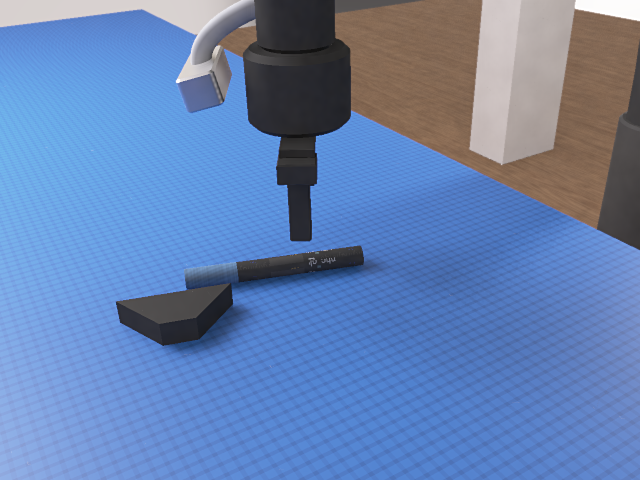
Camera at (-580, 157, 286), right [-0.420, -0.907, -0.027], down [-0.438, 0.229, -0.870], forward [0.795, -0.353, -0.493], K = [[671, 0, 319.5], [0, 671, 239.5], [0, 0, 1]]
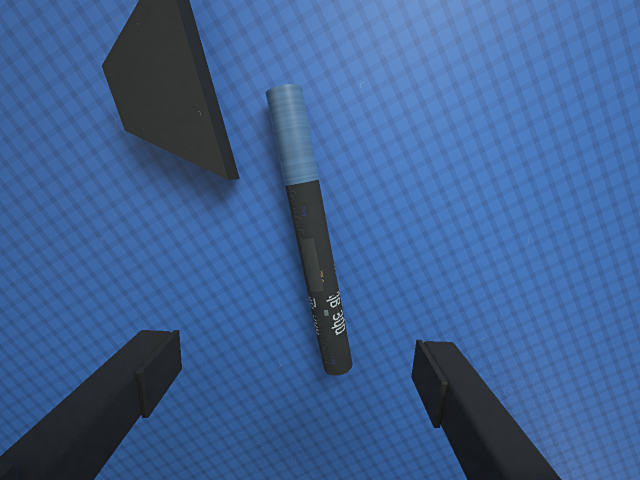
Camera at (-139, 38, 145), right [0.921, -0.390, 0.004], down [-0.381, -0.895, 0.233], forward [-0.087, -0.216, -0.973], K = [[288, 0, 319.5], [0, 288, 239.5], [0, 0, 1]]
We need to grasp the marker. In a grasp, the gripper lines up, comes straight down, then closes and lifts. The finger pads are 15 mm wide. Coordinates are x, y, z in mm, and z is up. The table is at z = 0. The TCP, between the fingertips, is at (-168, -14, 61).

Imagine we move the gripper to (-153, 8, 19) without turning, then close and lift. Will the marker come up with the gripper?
No

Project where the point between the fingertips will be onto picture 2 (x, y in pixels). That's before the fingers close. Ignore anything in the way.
(315, 245)

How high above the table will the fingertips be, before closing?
19 mm

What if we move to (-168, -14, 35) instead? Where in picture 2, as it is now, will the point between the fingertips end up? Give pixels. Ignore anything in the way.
(302, 315)

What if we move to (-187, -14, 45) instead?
(256, 345)
